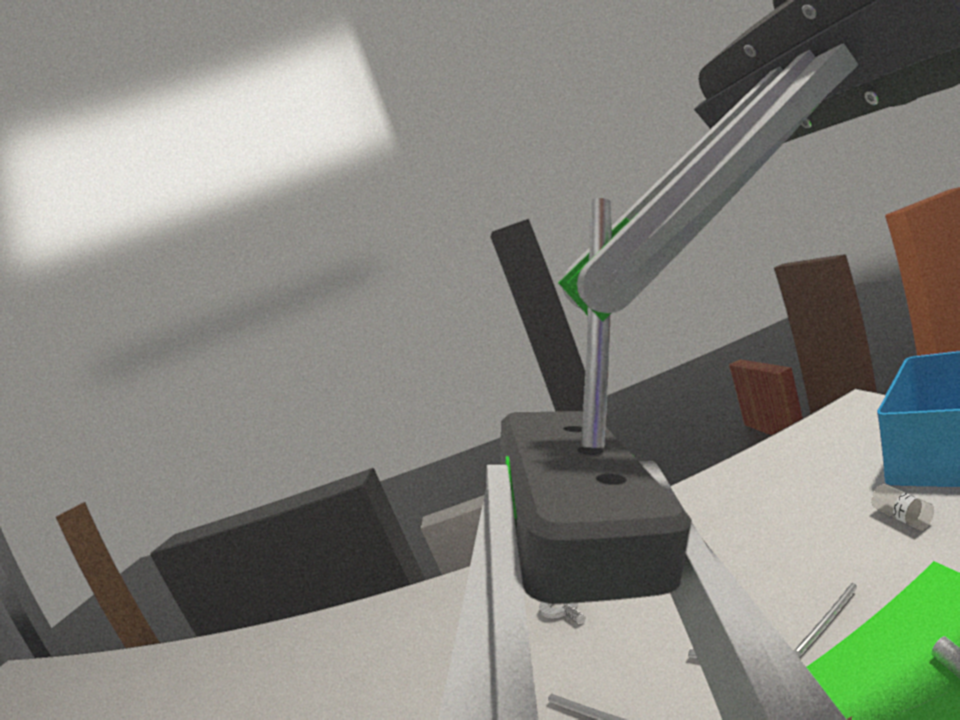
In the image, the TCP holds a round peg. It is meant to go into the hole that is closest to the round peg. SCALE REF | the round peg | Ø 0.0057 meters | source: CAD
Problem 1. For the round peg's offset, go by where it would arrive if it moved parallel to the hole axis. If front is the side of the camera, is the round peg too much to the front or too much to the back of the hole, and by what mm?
Too much to the front, 1.8 mm.
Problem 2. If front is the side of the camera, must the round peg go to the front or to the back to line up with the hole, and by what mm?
To the back, 1.8 mm.
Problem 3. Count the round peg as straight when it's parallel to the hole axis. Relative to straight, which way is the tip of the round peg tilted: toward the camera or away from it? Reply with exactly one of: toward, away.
toward
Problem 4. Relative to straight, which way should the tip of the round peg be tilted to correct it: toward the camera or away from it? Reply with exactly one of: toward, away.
away
